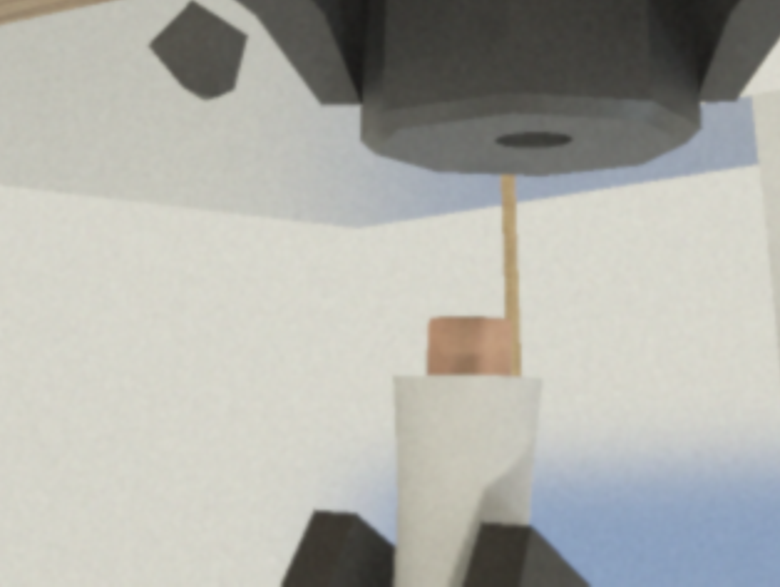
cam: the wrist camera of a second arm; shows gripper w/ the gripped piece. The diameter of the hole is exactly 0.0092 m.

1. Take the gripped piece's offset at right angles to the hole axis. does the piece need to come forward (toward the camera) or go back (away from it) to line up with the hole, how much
back, 18.4 mm

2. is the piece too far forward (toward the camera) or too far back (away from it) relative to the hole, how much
too far forward, 18.4 mm

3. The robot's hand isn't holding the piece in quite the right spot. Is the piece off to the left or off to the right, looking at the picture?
It's off to the left.

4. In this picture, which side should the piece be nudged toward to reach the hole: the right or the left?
It should be nudged toward the right.

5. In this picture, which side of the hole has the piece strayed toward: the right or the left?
It has strayed toward the left.

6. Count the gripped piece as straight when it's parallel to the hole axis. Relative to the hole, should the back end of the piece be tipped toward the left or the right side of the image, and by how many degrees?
Toward the right side, 2.0 degrees

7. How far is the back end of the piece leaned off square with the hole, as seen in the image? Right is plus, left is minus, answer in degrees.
-2.0°

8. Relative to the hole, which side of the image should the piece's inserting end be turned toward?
Left
